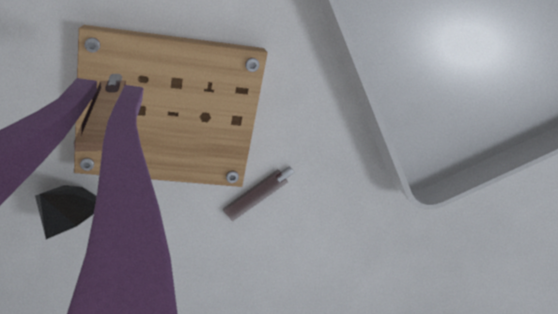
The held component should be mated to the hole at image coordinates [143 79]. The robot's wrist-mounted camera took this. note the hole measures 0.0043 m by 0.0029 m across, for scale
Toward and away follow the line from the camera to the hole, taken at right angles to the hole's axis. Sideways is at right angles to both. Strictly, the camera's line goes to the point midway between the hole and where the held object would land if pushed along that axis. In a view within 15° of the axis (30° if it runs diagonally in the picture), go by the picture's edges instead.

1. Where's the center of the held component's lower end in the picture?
x=116, y=77

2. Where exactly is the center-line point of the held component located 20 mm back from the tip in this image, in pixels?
x=104, y=108

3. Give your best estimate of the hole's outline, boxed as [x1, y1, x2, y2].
[137, 75, 148, 83]

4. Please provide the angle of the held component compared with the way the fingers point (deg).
8

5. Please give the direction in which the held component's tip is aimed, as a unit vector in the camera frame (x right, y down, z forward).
[-0.09, -0.45, 0.89]

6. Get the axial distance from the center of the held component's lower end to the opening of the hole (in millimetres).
26.5

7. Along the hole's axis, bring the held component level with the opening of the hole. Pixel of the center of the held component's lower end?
x=128, y=57

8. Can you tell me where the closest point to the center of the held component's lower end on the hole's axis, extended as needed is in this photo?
x=134, y=103

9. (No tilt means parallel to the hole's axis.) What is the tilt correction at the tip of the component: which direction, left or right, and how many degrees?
Right, 4°

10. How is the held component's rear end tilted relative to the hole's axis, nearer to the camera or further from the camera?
Further

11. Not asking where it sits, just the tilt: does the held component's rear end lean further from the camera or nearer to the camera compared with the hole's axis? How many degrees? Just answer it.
7 degrees further

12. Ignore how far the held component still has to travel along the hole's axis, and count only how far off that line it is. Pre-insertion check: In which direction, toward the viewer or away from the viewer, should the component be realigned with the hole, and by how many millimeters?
Away from the viewer, 5.6 mm

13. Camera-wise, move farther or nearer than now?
Farther

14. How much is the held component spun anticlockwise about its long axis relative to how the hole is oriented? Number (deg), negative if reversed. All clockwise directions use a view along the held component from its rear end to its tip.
7

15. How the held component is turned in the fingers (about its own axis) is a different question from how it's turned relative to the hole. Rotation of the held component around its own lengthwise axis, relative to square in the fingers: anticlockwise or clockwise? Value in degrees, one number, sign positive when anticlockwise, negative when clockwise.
9
